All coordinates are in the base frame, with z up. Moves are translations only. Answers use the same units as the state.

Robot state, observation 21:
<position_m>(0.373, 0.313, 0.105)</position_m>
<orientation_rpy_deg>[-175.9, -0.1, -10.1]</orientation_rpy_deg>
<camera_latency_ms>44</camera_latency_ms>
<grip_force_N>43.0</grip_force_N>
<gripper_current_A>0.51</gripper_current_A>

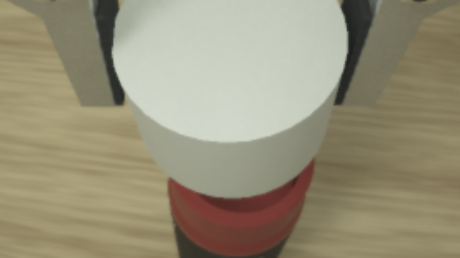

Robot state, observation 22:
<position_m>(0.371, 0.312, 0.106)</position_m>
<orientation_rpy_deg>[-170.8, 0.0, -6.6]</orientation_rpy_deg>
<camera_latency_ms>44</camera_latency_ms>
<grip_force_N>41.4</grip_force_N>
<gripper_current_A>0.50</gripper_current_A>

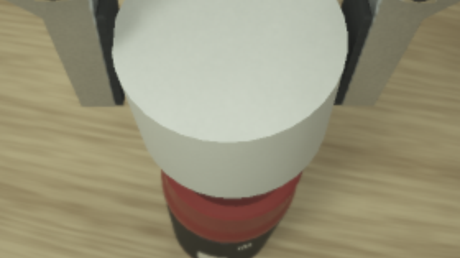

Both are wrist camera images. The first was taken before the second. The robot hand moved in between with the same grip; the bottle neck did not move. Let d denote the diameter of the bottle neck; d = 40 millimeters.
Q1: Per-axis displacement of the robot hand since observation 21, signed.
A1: (-0.002, -0.001, 0.001)
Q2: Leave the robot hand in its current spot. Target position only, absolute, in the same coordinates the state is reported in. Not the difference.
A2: (0.371, 0.312, 0.106)
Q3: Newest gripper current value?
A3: 0.50 A
